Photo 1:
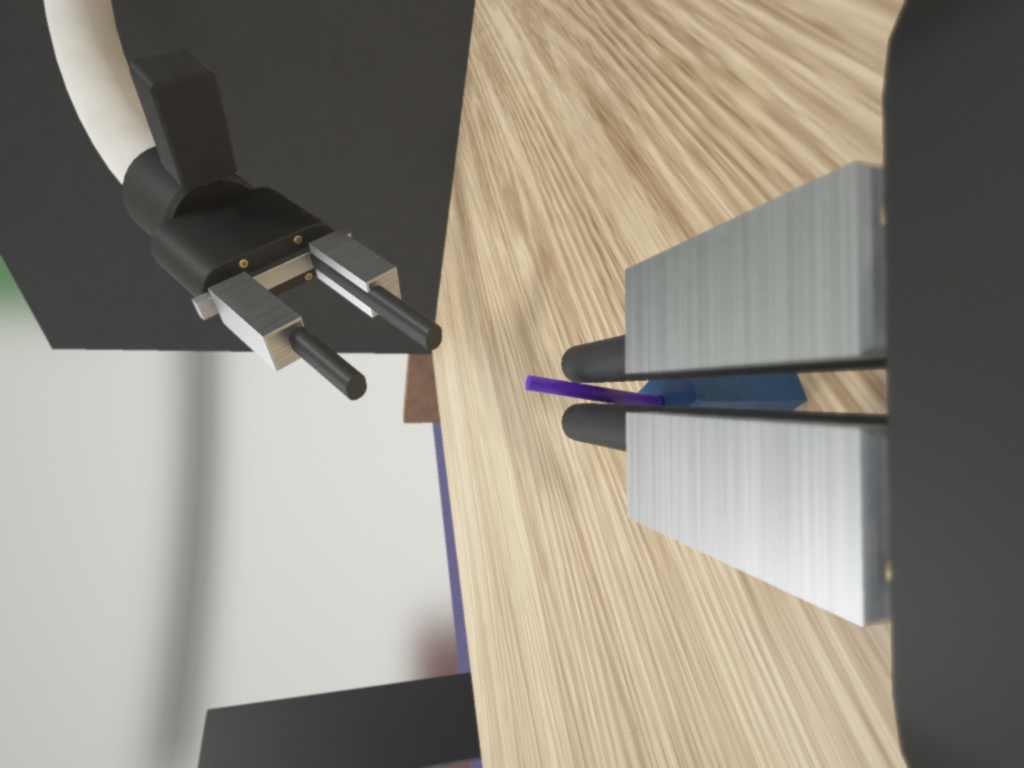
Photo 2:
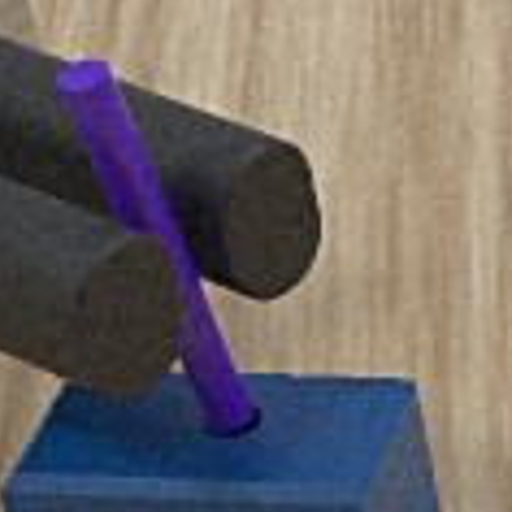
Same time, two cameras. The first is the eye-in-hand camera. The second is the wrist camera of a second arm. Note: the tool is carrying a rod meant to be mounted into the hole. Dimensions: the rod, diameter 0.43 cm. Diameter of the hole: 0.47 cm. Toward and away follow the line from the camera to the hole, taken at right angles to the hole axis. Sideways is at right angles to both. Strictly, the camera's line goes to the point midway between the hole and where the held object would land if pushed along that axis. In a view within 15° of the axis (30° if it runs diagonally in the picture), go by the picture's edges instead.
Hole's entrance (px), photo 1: (659, 403)
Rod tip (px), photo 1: (658, 403)
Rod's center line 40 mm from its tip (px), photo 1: (528, 382)
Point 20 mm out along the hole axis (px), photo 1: (596, 404)
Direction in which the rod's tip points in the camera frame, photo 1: [0.95, 0.15, 0.27]
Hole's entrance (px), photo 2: (231, 420)
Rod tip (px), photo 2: (230, 416)
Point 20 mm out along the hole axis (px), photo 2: (188, 241)
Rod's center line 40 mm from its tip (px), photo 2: (84, 76)
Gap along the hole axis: 0.5 mm
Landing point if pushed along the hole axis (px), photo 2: (231, 420)
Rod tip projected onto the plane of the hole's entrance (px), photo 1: (659, 403)
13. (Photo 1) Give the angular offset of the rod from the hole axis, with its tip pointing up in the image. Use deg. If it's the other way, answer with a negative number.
-9
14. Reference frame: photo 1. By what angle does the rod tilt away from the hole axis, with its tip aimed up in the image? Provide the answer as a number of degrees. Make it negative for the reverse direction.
-9
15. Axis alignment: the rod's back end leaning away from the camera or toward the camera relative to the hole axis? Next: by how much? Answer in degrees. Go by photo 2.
Toward, 5°
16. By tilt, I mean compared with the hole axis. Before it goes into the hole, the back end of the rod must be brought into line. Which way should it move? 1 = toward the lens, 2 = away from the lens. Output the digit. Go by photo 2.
2
